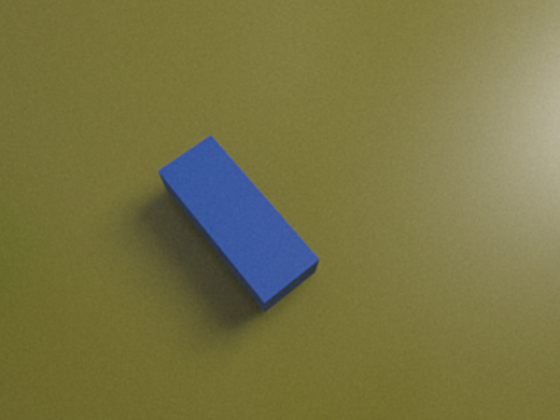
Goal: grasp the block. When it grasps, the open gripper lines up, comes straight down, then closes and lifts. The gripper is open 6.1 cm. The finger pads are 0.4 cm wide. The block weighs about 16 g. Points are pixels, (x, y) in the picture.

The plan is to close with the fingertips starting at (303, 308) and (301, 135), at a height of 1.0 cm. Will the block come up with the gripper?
No
